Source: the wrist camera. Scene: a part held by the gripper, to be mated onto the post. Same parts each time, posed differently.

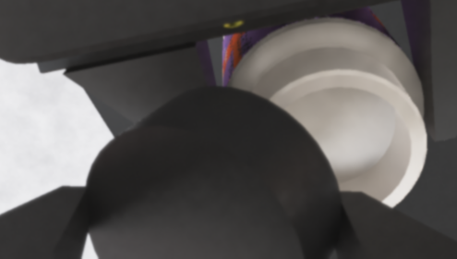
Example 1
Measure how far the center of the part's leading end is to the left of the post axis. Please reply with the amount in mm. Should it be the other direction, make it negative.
23.9
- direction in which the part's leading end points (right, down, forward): [0.45, -0.28, 0.85]

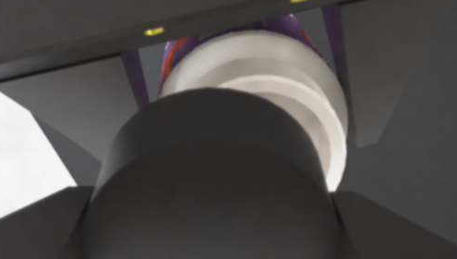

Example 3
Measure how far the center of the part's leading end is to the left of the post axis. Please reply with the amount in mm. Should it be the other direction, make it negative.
11.7
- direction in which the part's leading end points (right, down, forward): [-0.02, -0.35, 0.94]
